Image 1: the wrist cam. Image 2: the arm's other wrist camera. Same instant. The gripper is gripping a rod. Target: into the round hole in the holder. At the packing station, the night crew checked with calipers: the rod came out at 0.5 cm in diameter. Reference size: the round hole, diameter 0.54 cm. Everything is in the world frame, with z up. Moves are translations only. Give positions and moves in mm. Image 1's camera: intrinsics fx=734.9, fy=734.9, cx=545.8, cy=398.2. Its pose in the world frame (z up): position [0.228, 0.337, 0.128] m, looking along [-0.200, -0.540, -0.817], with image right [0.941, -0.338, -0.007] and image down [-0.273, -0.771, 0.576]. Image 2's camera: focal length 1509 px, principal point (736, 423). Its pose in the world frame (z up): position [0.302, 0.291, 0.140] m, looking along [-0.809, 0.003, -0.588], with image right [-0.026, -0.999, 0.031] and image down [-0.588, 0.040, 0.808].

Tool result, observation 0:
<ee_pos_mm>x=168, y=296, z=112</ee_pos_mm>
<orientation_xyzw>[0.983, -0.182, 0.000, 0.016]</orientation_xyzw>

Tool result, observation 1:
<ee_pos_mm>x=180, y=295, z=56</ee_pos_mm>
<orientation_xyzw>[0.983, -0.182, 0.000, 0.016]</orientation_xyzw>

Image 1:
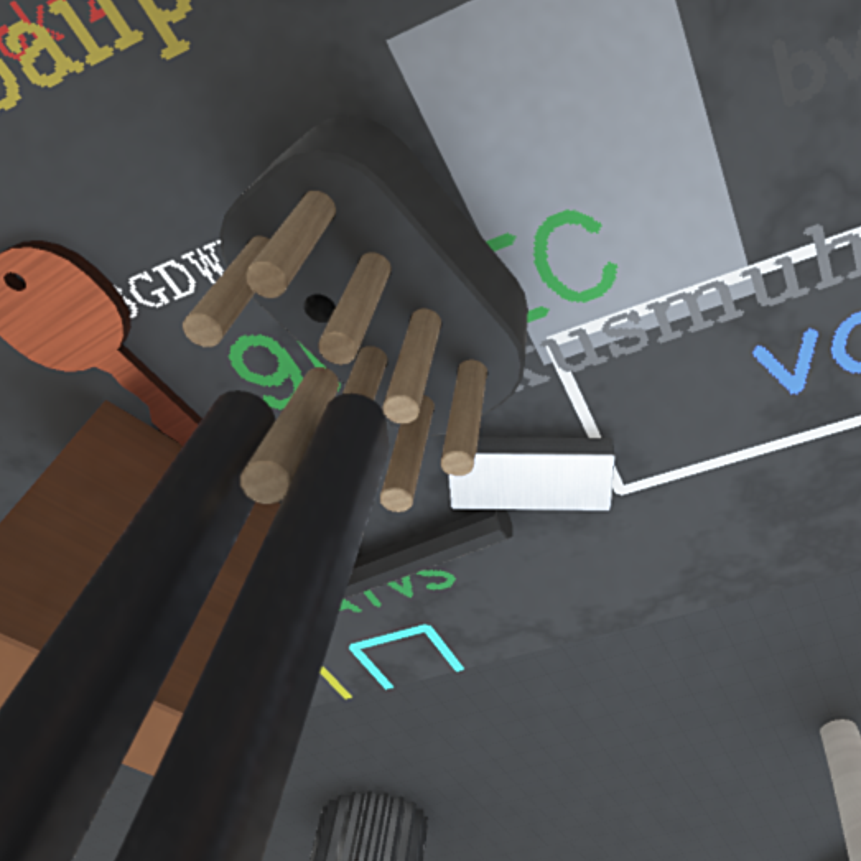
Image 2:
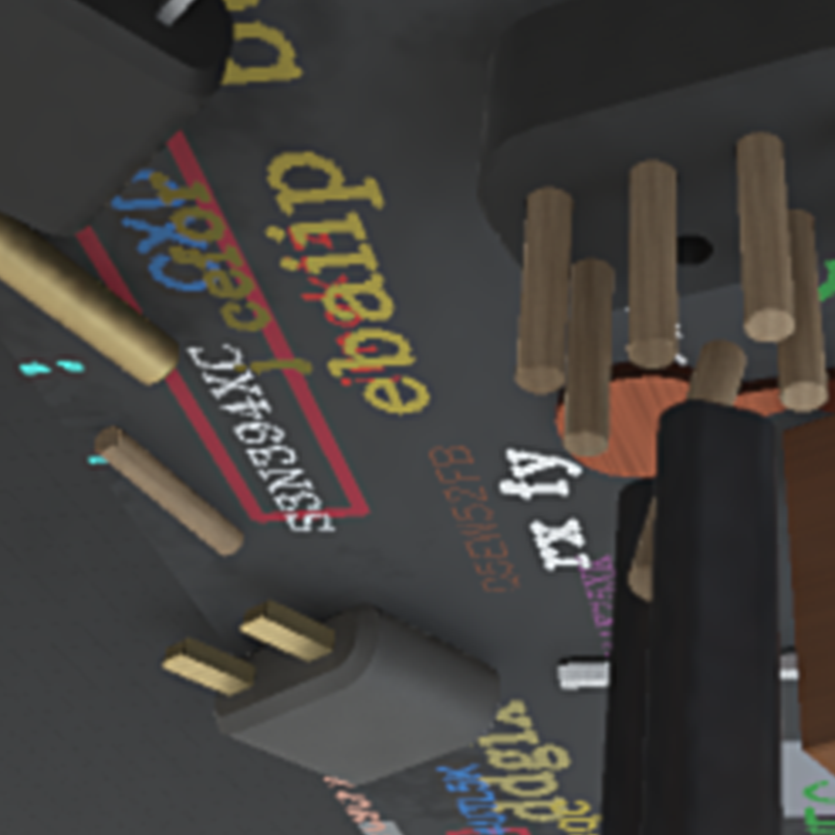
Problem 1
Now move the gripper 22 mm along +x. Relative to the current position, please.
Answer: x=22, y=0, z=0

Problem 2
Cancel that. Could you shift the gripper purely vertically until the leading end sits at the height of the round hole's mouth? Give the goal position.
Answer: x=180, y=295, z=37
